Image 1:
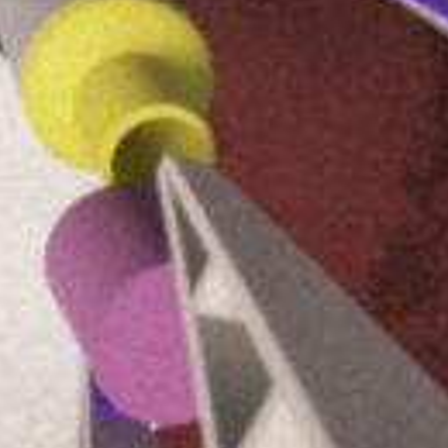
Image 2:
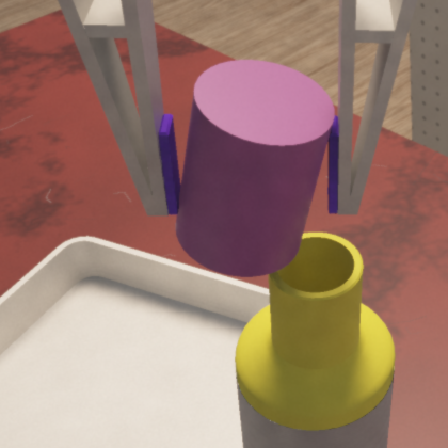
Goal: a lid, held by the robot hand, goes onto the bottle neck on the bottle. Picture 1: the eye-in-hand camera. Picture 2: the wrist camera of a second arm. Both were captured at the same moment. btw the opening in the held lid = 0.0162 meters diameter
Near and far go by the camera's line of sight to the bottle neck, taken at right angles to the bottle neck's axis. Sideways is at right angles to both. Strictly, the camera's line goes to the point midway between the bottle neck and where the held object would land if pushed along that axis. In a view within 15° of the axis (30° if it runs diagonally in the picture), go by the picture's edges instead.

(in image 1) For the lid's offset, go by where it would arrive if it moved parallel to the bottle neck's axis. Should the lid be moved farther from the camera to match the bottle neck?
No
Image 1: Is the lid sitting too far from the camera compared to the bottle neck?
Yes
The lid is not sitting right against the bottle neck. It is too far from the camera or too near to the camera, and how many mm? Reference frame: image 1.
Too far from the camera, by 7.3 mm.
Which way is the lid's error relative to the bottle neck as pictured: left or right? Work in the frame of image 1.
Left
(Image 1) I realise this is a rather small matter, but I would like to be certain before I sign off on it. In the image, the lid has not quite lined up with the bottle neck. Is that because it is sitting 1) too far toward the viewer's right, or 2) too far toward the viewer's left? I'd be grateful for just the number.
2
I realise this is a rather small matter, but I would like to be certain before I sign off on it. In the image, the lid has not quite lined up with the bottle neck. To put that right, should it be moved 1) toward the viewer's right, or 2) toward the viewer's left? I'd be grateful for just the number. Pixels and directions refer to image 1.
1
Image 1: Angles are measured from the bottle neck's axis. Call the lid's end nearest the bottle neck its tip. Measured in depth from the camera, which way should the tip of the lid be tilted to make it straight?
Toward the camera
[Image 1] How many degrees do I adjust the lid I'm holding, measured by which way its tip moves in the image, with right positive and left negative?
7°
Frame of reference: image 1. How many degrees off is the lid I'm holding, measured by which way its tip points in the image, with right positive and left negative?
-7°
